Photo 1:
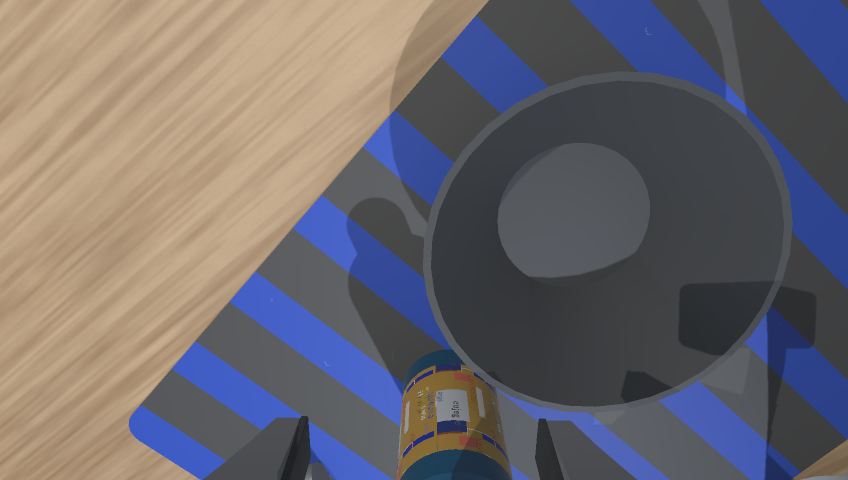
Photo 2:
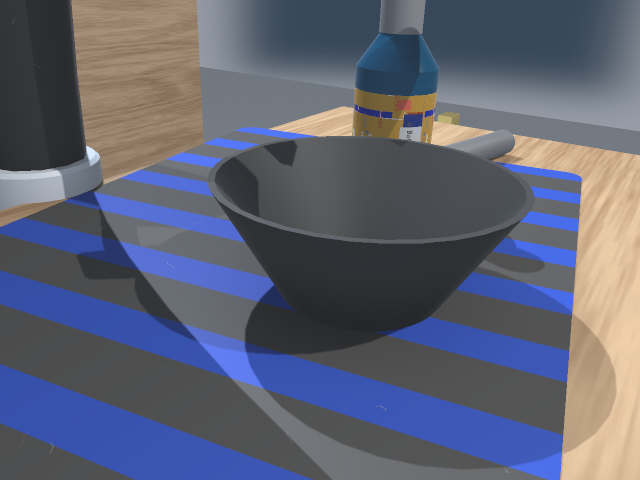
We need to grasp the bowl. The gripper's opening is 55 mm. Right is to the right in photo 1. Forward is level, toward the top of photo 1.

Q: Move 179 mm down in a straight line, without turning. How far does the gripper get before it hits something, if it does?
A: About 158 mm
